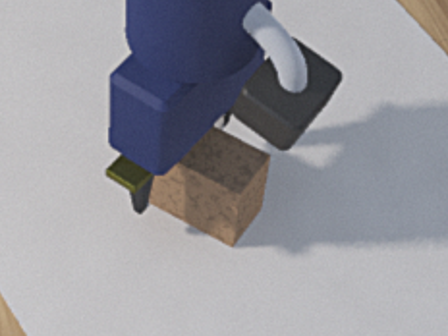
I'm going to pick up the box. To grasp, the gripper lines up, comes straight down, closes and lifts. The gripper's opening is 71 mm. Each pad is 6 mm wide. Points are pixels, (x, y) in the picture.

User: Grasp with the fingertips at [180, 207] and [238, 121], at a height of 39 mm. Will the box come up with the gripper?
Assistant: Yes.
